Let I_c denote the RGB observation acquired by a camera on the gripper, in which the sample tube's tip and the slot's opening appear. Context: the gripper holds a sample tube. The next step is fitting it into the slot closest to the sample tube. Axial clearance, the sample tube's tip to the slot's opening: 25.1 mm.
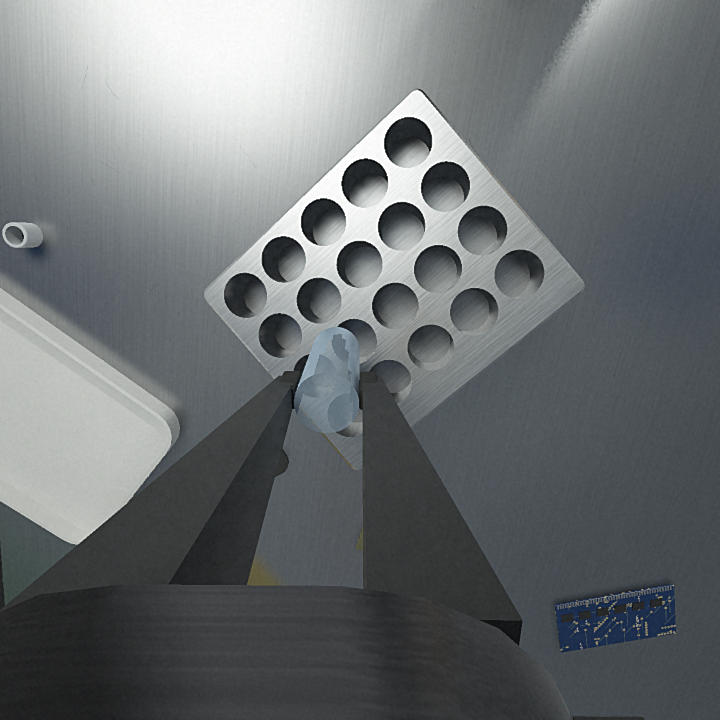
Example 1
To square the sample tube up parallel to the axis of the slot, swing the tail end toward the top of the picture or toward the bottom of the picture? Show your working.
Tip at [336, 349]
50 mm back along its center line: [329, 388]
If it were straight, that would be at [312, 364]
The difference has a component of 23.8 px toward the bottom of the picture
At about 2.8 px/mm, that's 23.8 / 2.8 = 8.5 mm
Its tail end leans asin(8.5 / 50) = 10° that way, so its tip points toward the top of the picture
Answer: Up

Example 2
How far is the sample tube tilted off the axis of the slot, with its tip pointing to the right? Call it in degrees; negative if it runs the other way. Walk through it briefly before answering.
Tip at [336, 349]
50 mm back along its center line: [329, 388]
If it were straight, that would be at [312, 364]
The difference has a component of 15.9 px to the right
At about 2.79 px/mm, that's 15.9 / 2.79 = 5.7 mm
Its tail end leans asin(5.7 / 50) = 7° that way, so its tip points to the left
Answer: -7

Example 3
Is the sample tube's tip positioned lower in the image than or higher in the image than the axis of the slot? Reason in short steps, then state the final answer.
Tip at [336, 349], slot at [354, 341]
Gap along the axis ≈ 25.1 mm
Pushed straight in, it lands at [344, 343]
Its miss has a component of 2.3 px toward the bottom of the picture
Scale that way ≈ 1.96 px/mm
Offset = 2.3 / 1.96 = 1.2 mm
Answer: Lower

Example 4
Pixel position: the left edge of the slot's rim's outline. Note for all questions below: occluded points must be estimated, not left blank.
[331, 341]

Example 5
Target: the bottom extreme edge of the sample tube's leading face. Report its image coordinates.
[336, 369]

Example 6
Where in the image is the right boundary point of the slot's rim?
[376, 341]

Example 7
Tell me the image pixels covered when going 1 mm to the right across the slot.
2.0

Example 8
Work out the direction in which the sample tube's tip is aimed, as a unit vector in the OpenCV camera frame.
[0.00, -0.30, 0.95]

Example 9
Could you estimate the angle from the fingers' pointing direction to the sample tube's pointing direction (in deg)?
0°
